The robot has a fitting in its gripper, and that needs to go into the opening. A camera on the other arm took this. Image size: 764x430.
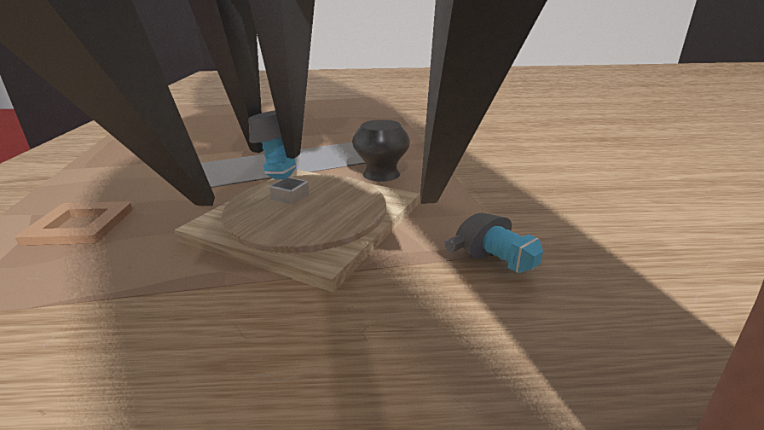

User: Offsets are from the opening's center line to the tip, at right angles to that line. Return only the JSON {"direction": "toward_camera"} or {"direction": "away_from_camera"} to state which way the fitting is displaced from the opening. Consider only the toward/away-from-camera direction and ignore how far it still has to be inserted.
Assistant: {"direction": "away_from_camera"}

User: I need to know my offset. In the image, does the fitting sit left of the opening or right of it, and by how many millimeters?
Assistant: Left of it, 3 mm

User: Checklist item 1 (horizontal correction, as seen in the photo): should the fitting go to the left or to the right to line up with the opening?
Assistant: Right

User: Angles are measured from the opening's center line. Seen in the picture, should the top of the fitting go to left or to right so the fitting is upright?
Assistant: right

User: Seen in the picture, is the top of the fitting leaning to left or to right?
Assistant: left

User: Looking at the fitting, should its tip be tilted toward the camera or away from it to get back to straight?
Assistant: away

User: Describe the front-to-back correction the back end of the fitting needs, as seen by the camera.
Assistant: Leaning toward the camera
